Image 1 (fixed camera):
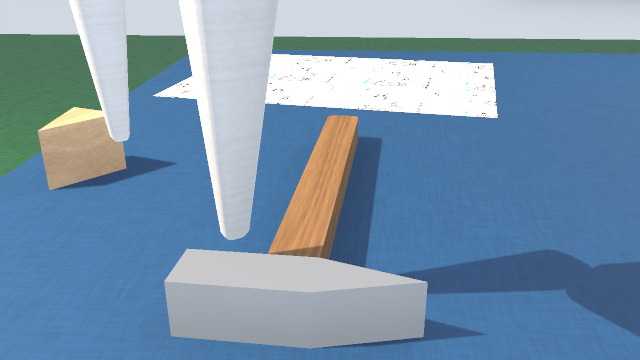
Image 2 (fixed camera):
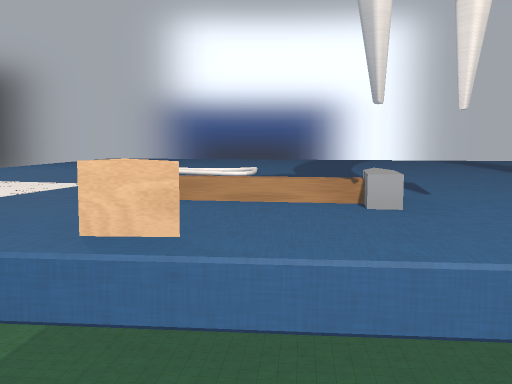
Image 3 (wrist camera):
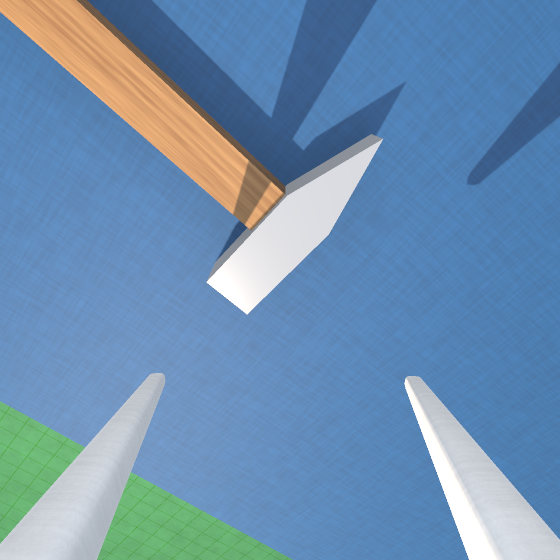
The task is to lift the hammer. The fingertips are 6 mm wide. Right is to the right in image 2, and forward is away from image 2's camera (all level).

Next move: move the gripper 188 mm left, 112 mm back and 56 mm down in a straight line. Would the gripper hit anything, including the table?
Yes.
